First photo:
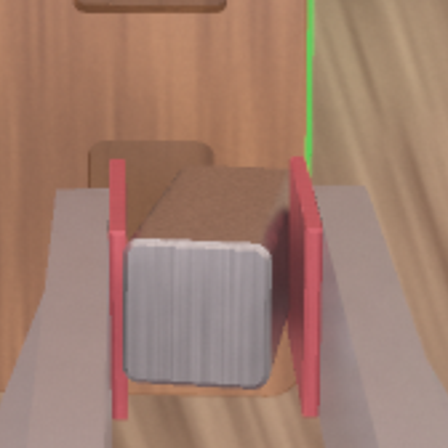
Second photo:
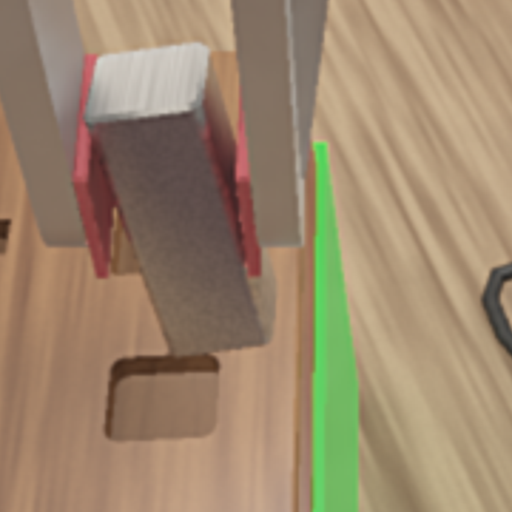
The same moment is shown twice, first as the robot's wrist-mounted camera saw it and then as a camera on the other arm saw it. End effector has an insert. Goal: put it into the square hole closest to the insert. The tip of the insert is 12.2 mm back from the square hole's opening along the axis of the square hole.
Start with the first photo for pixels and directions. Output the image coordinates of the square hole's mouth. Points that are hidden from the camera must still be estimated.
[151, 200]

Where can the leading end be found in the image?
[238, 226]

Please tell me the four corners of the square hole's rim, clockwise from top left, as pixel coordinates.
[87, 140], [215, 141], [215, 260], [89, 259]

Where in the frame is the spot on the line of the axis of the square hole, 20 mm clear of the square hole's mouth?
[142, 267]

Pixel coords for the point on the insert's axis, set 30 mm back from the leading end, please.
[202, 301]

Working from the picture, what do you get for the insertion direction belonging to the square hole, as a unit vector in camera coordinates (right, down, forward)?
[0.05, -0.23, 0.97]

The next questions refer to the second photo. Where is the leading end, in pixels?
[224, 319]

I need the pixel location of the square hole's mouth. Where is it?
[162, 396]

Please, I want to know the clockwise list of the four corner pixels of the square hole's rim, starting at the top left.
[111, 357], [220, 352], [216, 437], [102, 442]

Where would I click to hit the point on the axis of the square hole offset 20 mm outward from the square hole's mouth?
[132, 289]

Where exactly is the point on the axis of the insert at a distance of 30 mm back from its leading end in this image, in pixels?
[157, 114]

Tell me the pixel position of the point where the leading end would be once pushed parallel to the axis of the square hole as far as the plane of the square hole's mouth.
[239, 383]

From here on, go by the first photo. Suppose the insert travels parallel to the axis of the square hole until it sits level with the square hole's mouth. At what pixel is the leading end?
[238, 187]

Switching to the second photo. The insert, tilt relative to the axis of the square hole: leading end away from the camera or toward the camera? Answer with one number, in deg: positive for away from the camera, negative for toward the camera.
-9

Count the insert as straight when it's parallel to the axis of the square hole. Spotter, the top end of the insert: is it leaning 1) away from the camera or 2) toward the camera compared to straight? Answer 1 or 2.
1

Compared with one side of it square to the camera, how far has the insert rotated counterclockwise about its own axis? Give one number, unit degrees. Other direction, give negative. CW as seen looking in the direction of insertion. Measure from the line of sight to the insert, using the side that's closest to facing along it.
-15

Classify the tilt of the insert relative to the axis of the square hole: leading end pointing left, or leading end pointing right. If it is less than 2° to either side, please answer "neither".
right

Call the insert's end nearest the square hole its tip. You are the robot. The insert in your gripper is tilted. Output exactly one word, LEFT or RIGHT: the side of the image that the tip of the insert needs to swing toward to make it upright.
LEFT

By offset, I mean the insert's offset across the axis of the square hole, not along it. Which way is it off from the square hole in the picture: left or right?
Right

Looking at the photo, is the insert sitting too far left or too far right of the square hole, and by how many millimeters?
Too far right, 10.0 mm

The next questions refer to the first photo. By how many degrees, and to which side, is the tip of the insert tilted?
7° to the right

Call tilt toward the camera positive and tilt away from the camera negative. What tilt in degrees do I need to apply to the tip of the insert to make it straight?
+7°

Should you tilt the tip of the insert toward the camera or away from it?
toward
